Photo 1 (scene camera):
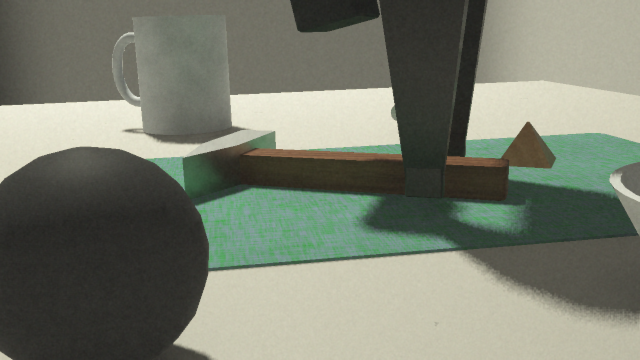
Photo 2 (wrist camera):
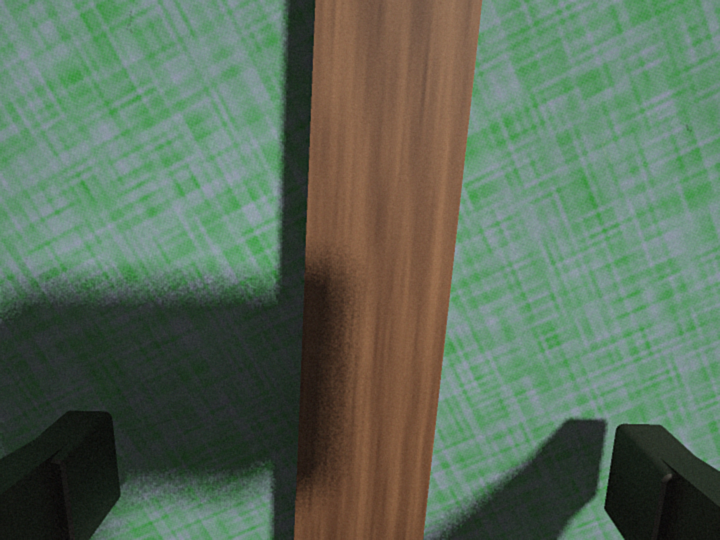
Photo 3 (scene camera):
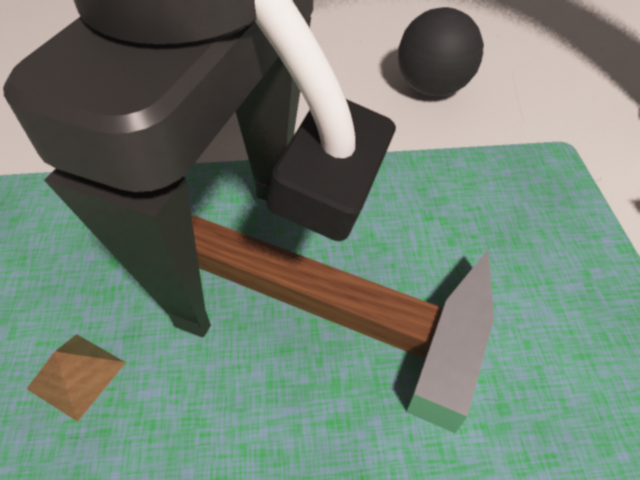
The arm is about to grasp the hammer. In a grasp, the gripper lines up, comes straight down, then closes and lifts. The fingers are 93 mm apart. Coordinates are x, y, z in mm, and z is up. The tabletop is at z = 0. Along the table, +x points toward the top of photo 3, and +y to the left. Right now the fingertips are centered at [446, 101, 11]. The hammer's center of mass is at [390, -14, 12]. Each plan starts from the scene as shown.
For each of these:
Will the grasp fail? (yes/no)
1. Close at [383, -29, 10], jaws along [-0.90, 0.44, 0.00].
yes
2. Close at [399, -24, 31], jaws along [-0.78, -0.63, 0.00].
yes
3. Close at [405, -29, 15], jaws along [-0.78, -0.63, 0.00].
no
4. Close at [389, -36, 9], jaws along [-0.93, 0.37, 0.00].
yes
